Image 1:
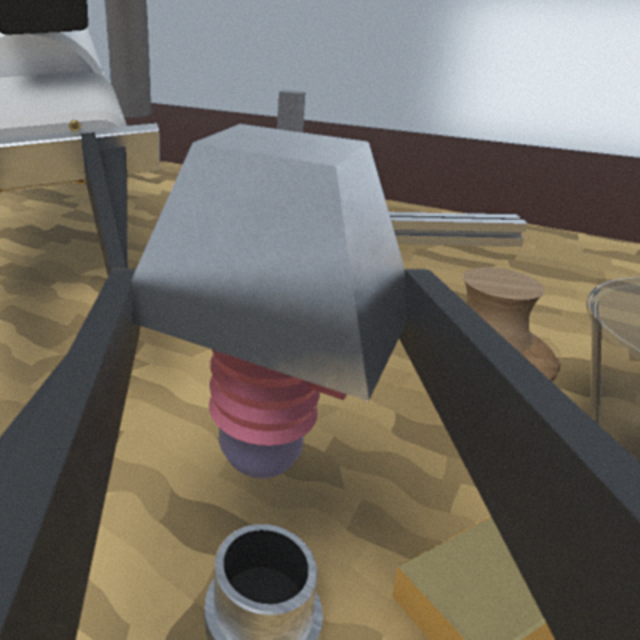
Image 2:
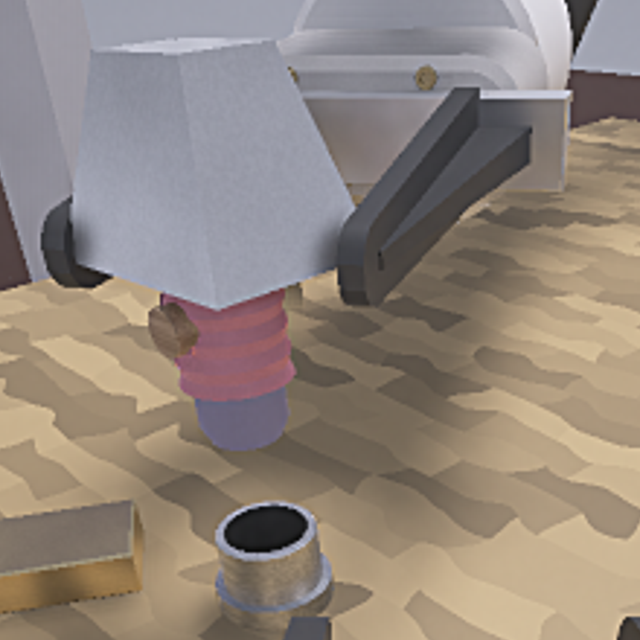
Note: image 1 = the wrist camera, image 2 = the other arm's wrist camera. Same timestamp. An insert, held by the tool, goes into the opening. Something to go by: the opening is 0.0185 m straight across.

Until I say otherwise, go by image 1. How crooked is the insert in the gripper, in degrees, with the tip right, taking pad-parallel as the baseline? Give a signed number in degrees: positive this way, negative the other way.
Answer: -1
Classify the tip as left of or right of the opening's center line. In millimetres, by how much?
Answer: 2.6 mm left
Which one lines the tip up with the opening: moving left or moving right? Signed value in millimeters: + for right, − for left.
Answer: 2.6
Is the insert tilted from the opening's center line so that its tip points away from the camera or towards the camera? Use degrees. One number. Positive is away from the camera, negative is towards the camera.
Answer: 2
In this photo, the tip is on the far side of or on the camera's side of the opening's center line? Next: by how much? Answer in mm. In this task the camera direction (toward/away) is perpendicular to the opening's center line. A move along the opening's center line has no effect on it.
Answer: 4.6 mm to the far side
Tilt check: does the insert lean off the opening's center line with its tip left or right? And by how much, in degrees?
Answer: 1° left
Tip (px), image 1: [259, 452]
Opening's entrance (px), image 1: [265, 564]
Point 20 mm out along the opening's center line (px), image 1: [270, 493]
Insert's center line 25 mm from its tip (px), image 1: [266, 351]
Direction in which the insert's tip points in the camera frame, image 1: [-0.03, 0.92, 0.39]
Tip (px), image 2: [247, 434]
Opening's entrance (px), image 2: [265, 528]
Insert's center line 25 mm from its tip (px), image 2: [225, 308]
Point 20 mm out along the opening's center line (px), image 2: [252, 447]
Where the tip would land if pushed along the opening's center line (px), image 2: [265, 542]
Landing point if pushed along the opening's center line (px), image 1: [254, 545]
